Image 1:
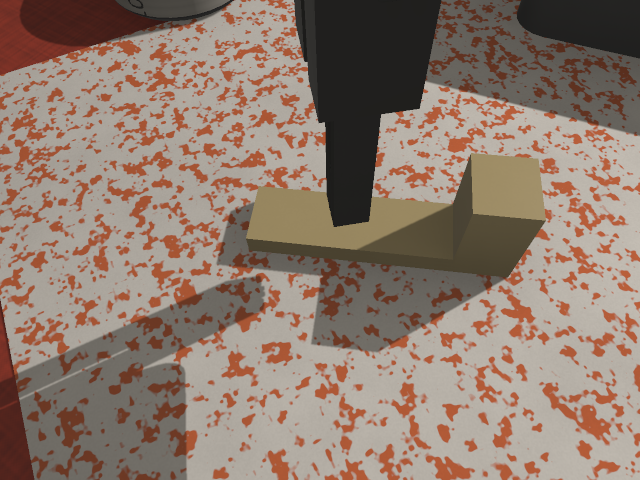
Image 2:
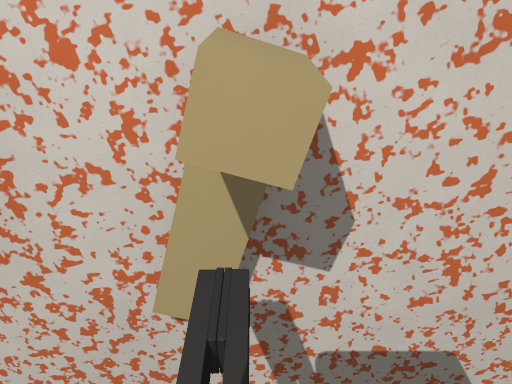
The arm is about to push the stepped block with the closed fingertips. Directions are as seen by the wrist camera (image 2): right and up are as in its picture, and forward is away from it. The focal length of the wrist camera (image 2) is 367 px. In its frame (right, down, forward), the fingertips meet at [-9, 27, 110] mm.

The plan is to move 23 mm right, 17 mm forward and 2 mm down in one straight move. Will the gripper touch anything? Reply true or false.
false

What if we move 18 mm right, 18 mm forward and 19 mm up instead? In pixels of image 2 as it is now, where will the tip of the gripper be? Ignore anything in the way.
[281, 216]
